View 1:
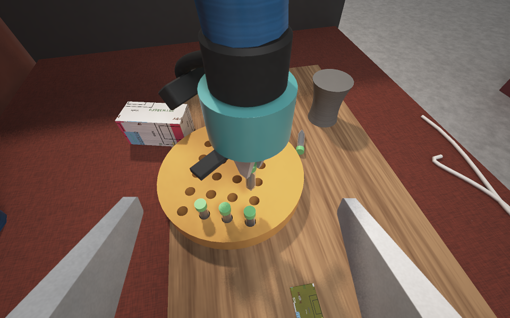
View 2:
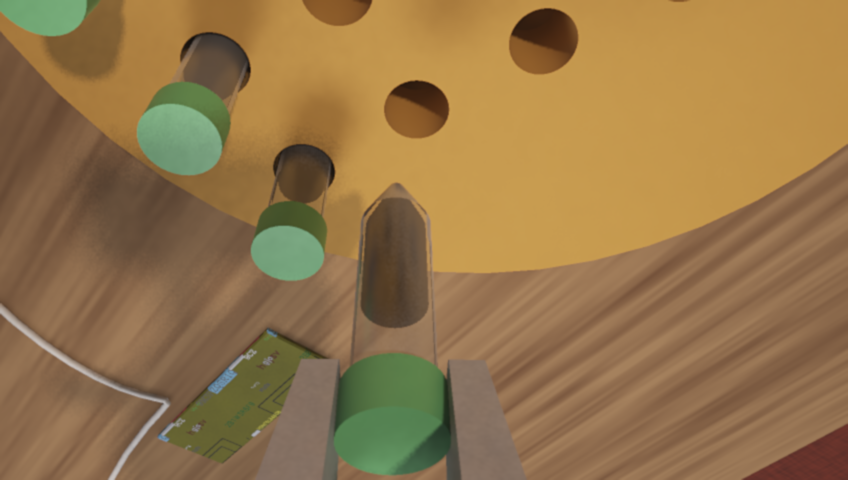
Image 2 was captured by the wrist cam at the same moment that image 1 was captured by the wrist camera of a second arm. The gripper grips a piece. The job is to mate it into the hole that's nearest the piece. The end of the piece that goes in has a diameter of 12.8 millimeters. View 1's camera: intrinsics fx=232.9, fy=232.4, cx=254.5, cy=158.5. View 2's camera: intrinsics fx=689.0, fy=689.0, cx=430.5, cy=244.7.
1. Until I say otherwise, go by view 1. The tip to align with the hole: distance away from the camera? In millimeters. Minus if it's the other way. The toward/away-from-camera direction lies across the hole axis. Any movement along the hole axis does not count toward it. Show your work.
View 1: tip at (250, 189), hole at (254, 200)
View 2: tip at (396, 189), hole at (416, 110)
Let g be the gap along the axis, d the offset away from view 1's camera, and s the offset to the right in view 1
s ≈ -4.2 mm
In view 1 it looks 14.3 mm out along the axis: 0.48 g + 0.88 d + 0.01 s = 14.3
In view 2 it looks 15.0 mm out along the axis: 0.48 g - 0.57 d + 0.66 s = 15.0
Solving: g = 34.2 mm, d = -2.4 mm
Answer: +2.4
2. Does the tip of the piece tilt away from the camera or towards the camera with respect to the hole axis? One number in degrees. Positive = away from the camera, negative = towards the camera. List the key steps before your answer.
If it were straight, the piece would be seen about 31° from end-on
It's seen about 31° from end-on
Its back end leans 31 - 31 = 0°
Answer: 0
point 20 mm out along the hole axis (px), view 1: (254, 193)
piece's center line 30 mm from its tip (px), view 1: (250, 177)
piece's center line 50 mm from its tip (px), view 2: (393, 397)
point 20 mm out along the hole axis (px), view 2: (418, 156)
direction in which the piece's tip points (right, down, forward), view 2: [-0.03, -0.64, 0.77]
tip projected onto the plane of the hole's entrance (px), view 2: (397, 104)
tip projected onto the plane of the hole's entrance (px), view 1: (251, 202)
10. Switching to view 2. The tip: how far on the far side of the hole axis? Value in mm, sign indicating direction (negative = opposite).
-1.6
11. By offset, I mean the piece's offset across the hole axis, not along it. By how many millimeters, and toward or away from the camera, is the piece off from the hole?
1.6 mm toward the camera.
